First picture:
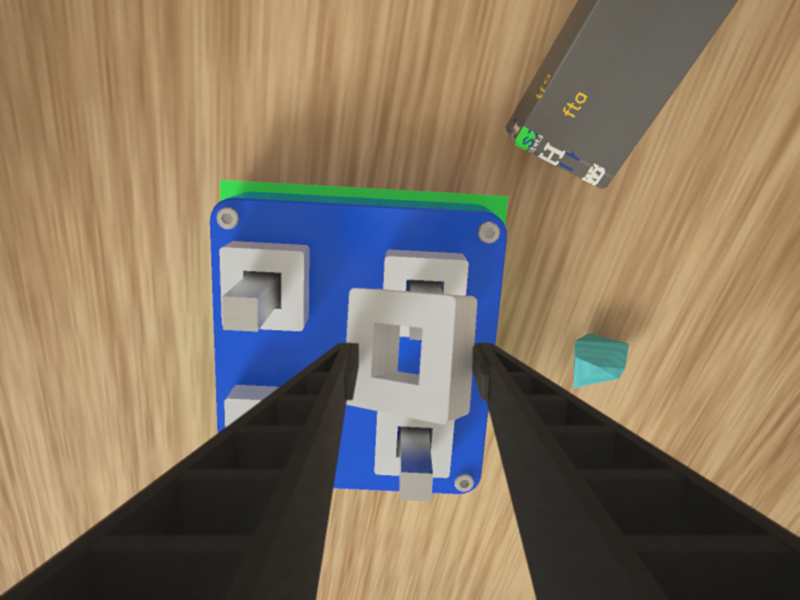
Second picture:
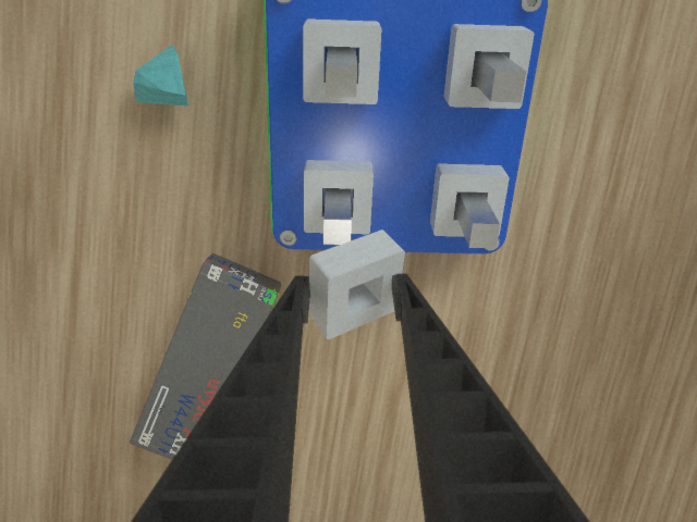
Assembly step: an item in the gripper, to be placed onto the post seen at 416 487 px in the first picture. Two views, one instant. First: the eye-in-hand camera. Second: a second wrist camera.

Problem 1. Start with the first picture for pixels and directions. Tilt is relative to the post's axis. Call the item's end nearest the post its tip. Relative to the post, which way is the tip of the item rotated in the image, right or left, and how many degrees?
Right, 29 degrees
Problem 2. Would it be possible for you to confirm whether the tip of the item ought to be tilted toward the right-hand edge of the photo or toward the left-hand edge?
It ought to be tilted toward the left-hand edge.
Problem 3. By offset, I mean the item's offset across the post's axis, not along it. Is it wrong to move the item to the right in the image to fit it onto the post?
Yes
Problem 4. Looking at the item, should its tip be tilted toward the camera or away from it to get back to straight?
toward
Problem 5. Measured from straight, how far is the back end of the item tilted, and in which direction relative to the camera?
18°, toward the camera
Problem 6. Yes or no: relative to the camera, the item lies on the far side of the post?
No
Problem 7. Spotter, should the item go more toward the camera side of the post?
No
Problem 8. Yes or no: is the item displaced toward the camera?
Yes
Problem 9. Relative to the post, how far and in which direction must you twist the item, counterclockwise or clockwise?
Twist it 3° clockwise.
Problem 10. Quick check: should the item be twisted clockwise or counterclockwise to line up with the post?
clockwise
